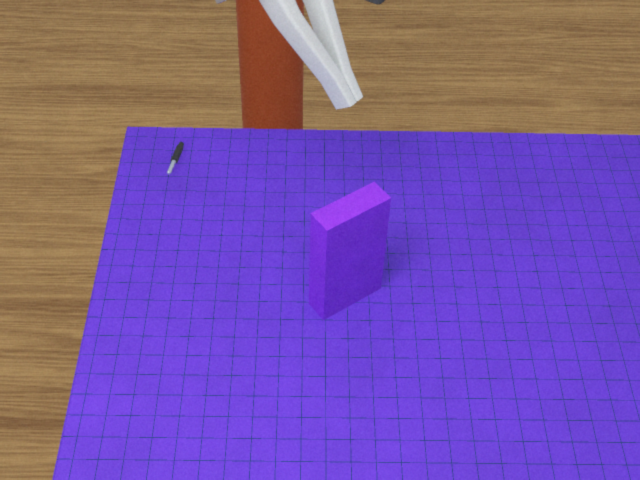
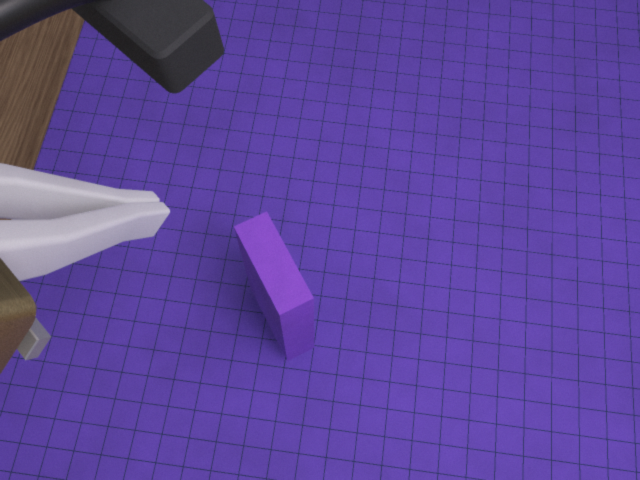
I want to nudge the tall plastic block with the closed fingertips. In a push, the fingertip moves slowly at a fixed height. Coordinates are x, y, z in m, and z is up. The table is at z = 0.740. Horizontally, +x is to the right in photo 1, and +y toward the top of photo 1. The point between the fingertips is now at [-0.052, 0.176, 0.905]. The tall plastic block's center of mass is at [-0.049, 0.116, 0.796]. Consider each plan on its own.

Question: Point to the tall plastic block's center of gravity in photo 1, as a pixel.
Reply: [348, 253]

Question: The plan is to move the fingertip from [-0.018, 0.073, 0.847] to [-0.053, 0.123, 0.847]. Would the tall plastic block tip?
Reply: Yes

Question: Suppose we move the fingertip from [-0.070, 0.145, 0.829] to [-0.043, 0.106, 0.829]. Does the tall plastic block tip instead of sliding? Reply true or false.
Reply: true
